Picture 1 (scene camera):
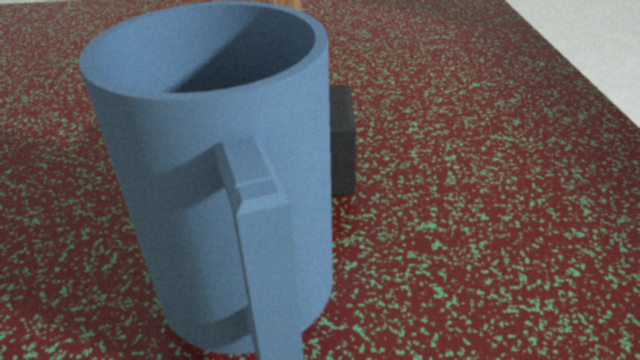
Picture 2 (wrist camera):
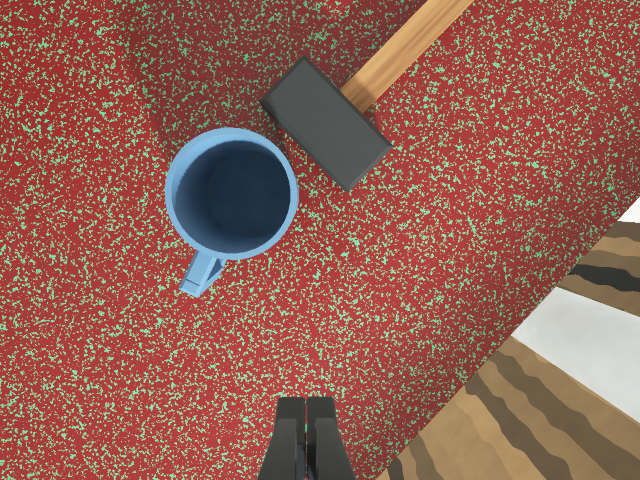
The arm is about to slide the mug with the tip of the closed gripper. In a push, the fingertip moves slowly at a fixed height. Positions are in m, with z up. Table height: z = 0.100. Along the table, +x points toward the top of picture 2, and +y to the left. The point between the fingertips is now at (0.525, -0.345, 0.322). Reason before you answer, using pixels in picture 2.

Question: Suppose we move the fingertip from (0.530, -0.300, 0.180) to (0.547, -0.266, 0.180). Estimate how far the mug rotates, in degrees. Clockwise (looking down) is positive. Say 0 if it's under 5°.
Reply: Center of mass: (240, 203)
Path: (230, 298) to (171, 270)
Looking along the push, its line passes 0.051 m left of the center of mass.
Pushing on the left turns it clockwise.
Answer: 28
